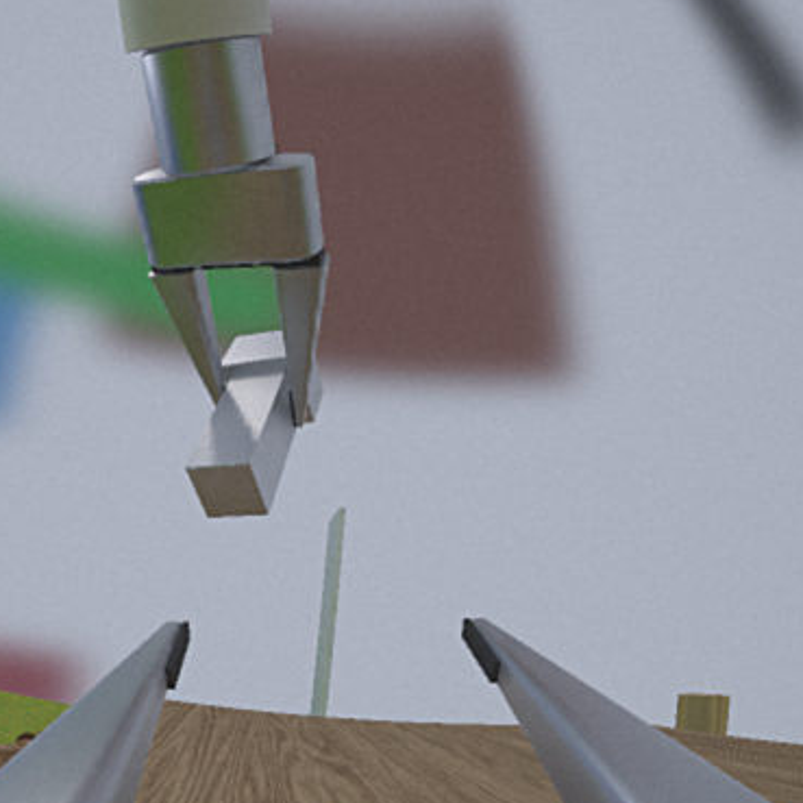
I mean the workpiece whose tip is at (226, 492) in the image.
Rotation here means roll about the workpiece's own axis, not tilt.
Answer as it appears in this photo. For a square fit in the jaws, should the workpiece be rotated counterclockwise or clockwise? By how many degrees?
Clockwise, 8.0°
